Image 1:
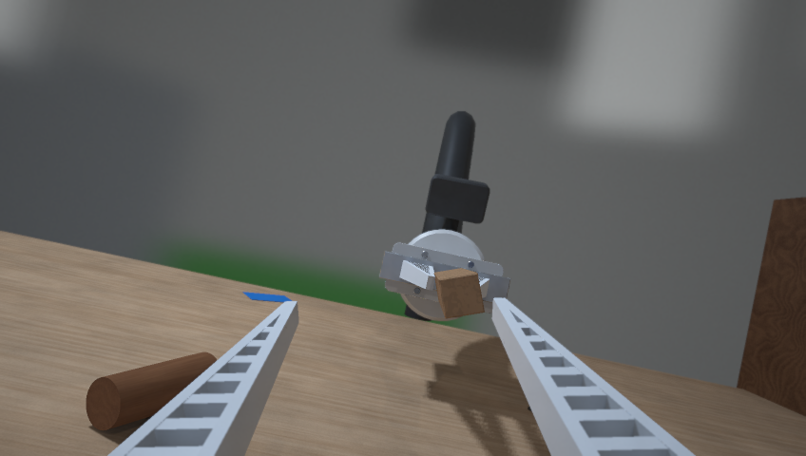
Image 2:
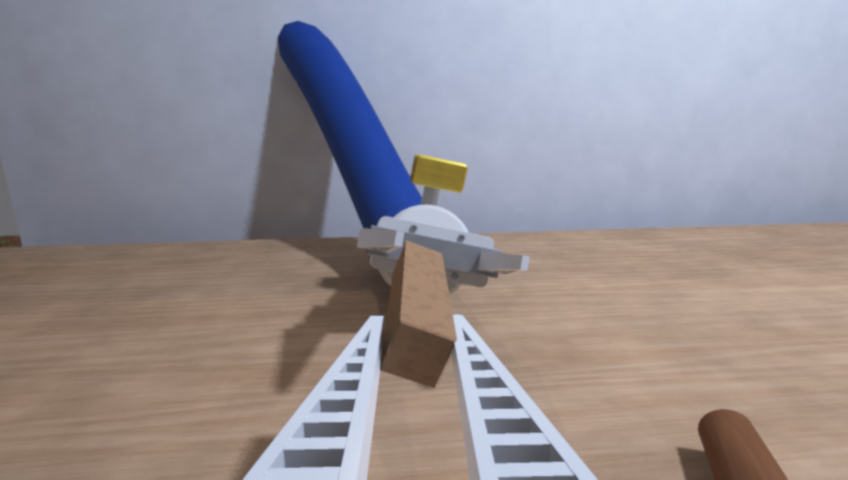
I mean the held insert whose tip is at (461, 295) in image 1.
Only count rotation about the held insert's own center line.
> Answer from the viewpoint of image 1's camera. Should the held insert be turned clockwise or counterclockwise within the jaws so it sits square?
clockwise
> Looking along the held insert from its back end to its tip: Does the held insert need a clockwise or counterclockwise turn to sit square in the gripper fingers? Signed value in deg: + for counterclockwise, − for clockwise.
+22.0
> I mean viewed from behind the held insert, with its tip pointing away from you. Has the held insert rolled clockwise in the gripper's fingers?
yes
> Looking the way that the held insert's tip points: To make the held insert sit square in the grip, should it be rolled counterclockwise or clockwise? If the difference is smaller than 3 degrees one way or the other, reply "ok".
counterclockwise
